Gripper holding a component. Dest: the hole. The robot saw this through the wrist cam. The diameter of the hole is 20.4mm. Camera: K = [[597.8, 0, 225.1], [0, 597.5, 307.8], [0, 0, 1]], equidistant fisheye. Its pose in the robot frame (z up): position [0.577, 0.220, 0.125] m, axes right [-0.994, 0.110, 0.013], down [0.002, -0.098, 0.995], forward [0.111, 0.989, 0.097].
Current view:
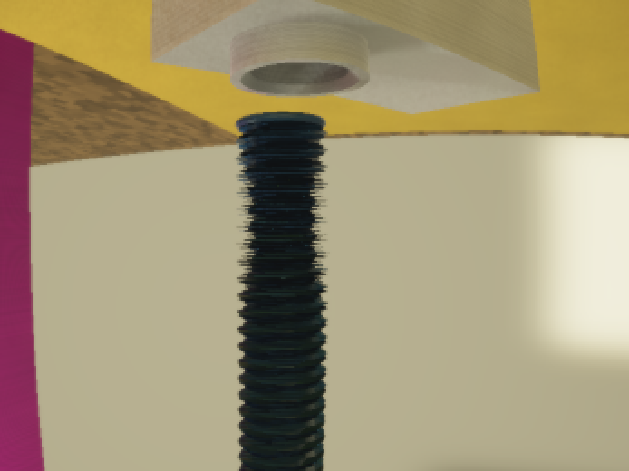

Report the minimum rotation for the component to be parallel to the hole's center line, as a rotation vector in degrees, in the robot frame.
[2, 0, 0]
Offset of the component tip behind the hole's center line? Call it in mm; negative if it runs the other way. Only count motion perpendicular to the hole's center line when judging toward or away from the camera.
5.6
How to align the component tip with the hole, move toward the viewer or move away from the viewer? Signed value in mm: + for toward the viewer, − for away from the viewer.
5.6
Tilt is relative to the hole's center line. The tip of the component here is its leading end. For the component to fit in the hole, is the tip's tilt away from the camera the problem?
No
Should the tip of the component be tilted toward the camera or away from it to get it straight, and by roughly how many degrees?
Away from the camera, 2°
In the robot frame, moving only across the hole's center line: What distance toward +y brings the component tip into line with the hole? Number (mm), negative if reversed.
-5.6
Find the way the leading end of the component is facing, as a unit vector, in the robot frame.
[0.00, -0.04, -1.00]
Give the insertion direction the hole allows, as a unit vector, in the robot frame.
[0.00, 0.00, -1.00]
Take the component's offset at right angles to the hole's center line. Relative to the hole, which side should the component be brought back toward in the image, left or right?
Right
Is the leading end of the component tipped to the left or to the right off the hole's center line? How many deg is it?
0 degrees
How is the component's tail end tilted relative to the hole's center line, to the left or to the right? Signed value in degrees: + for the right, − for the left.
0
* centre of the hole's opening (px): (300, 80)
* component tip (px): (281, 119)
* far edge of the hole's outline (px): (299, 92)
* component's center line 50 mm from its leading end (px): (282, 352)
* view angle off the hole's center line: 74 degrees
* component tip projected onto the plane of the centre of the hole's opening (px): (280, 87)
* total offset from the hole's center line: 7.0 mm
